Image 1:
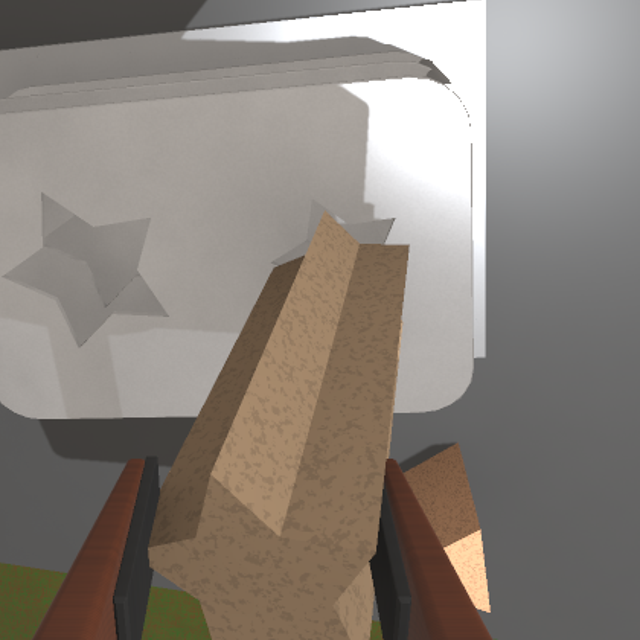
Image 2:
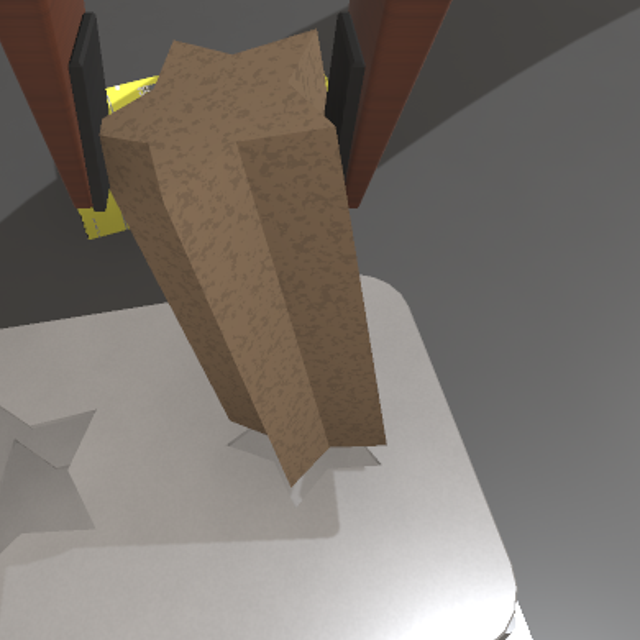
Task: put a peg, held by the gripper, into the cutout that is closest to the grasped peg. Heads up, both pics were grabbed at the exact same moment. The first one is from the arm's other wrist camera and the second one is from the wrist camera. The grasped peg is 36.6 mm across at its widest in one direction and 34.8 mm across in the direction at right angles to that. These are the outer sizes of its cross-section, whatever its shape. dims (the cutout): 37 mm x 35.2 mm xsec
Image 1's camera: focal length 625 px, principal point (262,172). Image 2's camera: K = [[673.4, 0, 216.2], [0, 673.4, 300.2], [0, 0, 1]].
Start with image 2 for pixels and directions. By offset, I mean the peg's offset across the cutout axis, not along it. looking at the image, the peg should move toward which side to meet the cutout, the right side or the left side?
the left side

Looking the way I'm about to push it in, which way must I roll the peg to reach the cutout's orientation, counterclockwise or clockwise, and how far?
Counterclockwise, 6°.

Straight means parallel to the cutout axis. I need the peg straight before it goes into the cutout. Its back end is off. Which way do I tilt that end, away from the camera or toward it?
Away from the camera.

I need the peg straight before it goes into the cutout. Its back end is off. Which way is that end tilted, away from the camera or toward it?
Toward the camera.

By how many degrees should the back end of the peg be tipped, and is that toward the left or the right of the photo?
9°, toward the right.

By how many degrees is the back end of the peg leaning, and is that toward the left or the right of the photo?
9°, toward the left.
